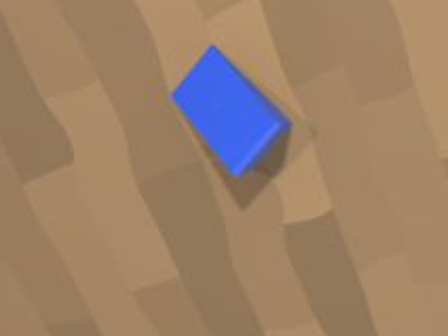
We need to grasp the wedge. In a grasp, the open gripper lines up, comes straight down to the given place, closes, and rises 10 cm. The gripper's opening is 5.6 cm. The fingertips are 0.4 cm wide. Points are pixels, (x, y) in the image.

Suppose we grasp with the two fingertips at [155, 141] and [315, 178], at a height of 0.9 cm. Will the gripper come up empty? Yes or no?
Yes
